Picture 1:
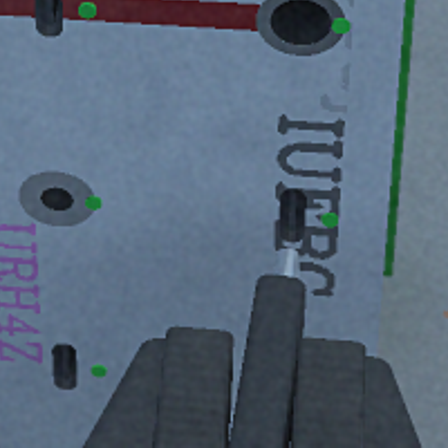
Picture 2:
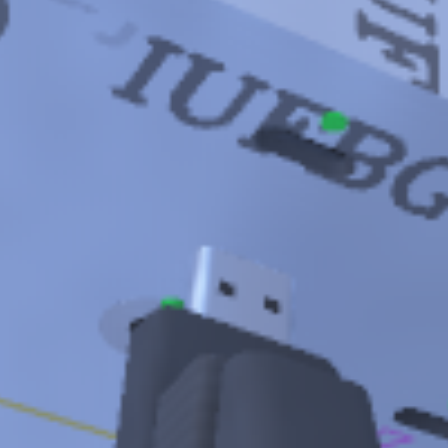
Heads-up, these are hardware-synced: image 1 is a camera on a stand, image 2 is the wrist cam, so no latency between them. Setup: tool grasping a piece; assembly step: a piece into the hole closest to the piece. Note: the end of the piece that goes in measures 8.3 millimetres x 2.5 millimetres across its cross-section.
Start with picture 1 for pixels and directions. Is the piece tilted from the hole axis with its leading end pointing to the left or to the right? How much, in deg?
4° right

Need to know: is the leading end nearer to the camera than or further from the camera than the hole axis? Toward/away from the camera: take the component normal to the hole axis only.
Nearer

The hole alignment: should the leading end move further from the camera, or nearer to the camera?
Further
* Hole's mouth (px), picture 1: x=292, y=216
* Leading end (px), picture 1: x=287, y=272
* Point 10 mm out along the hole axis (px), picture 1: x=288, y=279
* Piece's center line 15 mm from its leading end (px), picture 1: x=271, y=376
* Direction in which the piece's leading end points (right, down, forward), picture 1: [0.21, -0.61, 0.76]
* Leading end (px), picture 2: x=244, y=267
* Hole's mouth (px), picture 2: x=306, y=152
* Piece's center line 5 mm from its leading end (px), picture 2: x=239, y=324
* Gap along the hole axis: 13.3 mm
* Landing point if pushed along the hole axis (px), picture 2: x=252, y=131
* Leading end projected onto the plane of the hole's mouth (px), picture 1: x=293, y=187
